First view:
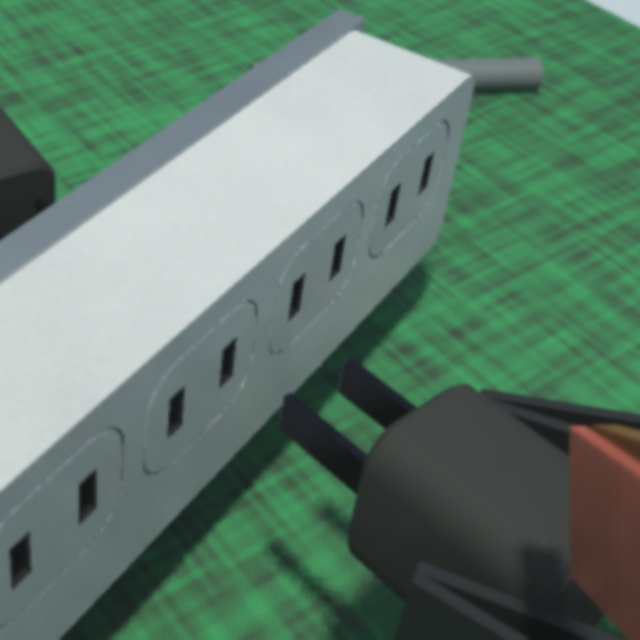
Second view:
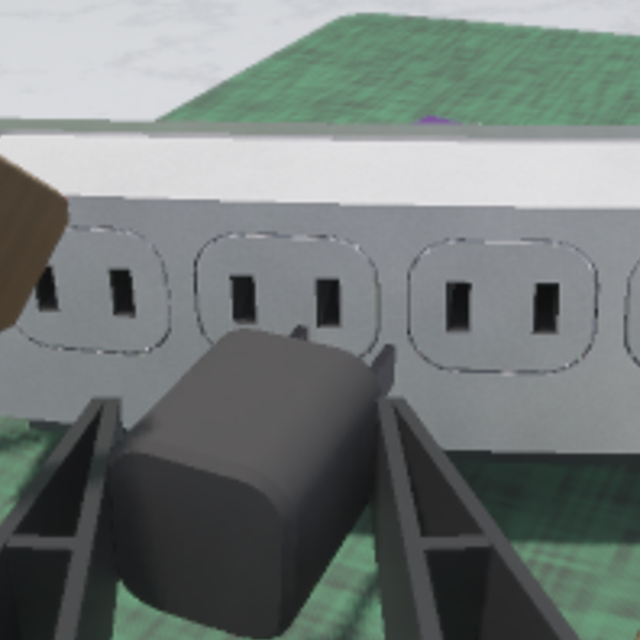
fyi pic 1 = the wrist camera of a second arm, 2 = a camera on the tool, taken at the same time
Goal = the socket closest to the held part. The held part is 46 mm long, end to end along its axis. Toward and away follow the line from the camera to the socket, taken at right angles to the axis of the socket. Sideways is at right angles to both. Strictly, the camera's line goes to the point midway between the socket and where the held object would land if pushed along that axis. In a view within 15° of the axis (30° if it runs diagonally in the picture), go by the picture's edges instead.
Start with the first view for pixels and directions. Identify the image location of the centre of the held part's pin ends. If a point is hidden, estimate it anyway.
(313, 390)
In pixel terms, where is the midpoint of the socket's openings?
(202, 387)
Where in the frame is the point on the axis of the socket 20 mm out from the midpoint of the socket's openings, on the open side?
(318, 457)
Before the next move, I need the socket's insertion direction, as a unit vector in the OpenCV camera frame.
[-0.78, -0.38, 0.49]
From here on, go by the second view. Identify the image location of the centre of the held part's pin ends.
(346, 353)
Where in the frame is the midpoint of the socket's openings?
(285, 301)
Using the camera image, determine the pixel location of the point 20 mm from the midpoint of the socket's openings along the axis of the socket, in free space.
(258, 372)
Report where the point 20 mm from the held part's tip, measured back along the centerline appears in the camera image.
(289, 428)
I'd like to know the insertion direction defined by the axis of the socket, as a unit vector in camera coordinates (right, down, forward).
[0.21, -0.30, 0.93]
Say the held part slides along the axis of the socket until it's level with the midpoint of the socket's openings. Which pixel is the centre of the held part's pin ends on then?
(358, 309)
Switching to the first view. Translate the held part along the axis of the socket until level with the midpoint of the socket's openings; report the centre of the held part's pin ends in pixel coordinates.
(244, 351)
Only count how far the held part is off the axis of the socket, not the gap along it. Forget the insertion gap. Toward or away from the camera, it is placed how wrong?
Too far away from the camera
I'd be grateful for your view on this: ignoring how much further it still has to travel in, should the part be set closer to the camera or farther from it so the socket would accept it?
closer
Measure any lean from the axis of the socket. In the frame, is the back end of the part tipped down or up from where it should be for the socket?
down
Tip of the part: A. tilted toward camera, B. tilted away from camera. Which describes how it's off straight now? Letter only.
B
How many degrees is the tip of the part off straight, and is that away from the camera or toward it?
9°, away from the camera
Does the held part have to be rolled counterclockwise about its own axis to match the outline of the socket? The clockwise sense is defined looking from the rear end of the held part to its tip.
Yes
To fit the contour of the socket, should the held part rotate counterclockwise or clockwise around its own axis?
Counterclockwise
